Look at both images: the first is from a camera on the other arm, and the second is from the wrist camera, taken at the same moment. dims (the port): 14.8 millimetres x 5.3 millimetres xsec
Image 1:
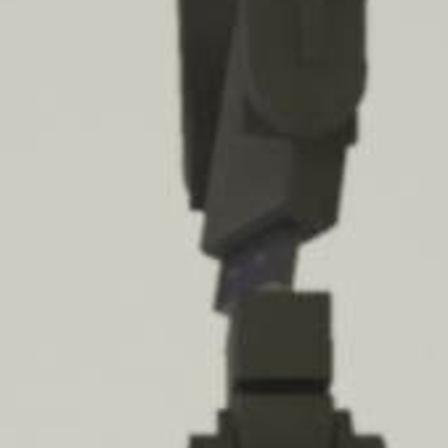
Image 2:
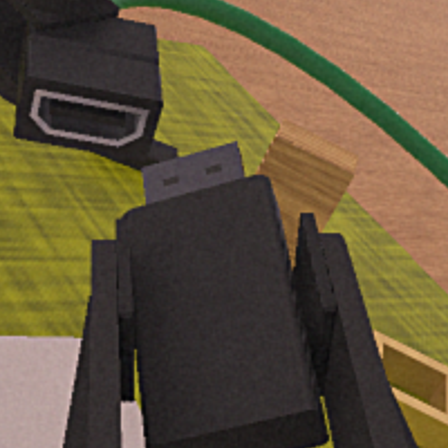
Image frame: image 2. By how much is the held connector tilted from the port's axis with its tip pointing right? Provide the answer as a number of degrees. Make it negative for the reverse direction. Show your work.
Tip at (192, 163)
30 mm back along its center line: (220, 334)
If it were straight, that would be at (210, 307)
The difference has a component of 10.2 px right
At about 8.03 px/mm, that's 10.2 / 8.03 = 1.3 mm
Its back end leans asin(1.3 / 30) = 2° that way, so its tip points left
Answer: -2
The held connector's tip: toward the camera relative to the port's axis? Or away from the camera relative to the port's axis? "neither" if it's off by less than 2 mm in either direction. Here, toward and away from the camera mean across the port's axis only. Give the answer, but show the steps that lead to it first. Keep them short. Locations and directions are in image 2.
Image 2: tip at (192, 163), port at (87, 120)
Image 1: tip at (256, 302), port at (275, 321)
Let g be the gap along the axis, d the offset away from image 2's camera, and s the offset to the right in image 2
s ≈ 14.7 mm
In image 2 it looks 6.1 mm out along the axis: 0.56 g + 0.83 d - 0.07 s = 6.1
In image 1 it looks 2.5 mm out along the axis: 0.94 g - 0.12 d - 0.31 s = 2.5
Solving: g = 7.9 mm, d = 3.2 mm
Answer: away
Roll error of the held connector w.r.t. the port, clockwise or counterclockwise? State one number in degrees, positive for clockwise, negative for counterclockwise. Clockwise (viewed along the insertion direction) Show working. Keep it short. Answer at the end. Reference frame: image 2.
Across its tip, its midline runs from (145, 176) to (240, 150)
Matched to the port, that would run from (145, 158) to (238, 169)
So it's rolled about 32° counterclockwise
Answer: -32
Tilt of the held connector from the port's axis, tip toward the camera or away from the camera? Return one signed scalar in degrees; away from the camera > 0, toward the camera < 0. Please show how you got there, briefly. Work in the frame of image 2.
If it were straight, the held connector would be seen about 36° from end-on
It's seen about 47° from end-on
Its back end leans 47 - 36 = 11° away from the camera, so its tip points toward the camera
Answer: -11
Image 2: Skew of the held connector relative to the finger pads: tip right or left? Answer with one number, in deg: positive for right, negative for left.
-3
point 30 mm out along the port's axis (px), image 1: (270, 85)
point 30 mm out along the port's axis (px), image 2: (88, 253)
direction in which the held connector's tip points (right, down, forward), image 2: [-0.08, -0.79, 0.61]
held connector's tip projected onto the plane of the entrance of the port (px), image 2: (188, 132)
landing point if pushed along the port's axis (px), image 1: (257, 360)
